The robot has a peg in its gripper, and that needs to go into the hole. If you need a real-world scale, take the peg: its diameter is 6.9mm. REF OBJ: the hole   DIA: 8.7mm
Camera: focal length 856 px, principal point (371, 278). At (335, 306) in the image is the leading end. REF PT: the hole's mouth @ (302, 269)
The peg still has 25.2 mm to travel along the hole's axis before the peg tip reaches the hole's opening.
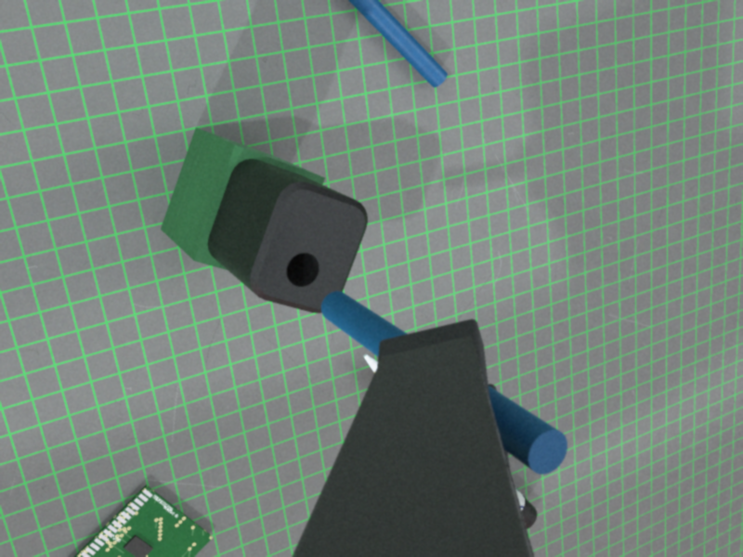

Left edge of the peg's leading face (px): (321, 308)
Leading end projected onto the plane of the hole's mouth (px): (292, 275)

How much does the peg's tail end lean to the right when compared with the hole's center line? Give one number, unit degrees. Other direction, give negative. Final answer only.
-1
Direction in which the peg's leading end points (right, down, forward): [-0.44, -0.25, 0.86]

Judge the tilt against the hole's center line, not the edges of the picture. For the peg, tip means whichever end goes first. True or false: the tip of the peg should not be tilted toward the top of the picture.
False

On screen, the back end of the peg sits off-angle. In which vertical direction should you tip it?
Down

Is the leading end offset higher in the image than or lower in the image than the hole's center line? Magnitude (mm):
1.0 mm lower
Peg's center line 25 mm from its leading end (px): (387, 342)
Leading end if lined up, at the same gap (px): (346, 300)
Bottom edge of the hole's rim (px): (303, 286)
